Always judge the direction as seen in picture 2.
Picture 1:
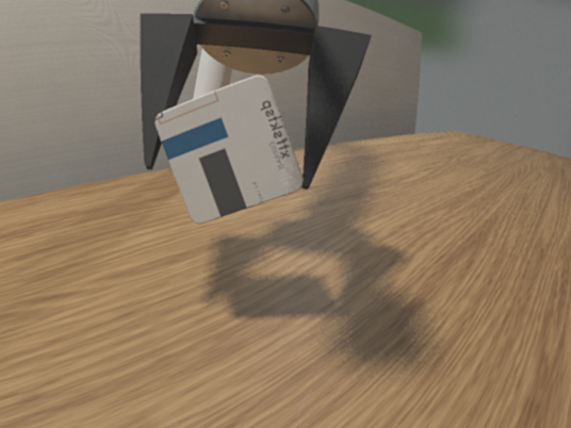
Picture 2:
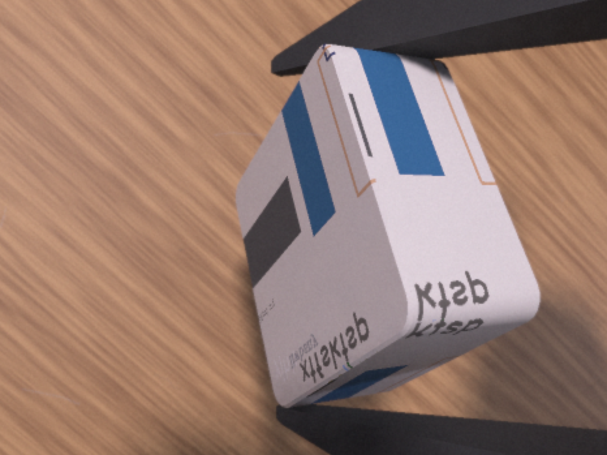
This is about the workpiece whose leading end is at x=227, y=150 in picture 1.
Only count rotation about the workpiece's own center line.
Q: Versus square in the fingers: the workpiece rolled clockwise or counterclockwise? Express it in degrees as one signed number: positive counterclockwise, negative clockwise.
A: 26.9
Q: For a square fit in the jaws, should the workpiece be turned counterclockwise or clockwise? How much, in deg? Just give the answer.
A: clockwise, 26.9°
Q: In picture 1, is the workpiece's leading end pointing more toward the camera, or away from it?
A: toward
